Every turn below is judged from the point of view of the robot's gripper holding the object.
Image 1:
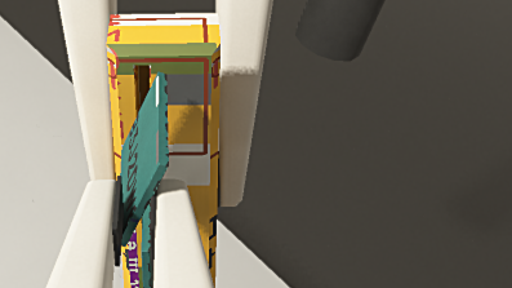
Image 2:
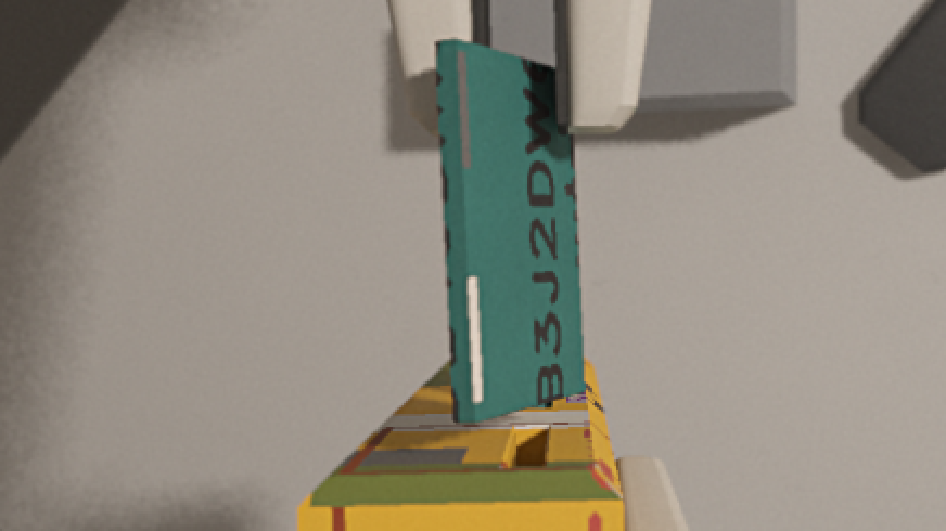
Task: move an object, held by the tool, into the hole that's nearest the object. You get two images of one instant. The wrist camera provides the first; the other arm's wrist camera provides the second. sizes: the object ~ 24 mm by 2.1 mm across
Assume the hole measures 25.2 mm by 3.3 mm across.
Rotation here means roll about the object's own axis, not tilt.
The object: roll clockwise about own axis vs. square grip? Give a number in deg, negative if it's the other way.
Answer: 23
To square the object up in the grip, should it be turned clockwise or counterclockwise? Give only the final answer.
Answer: Counterclockwise
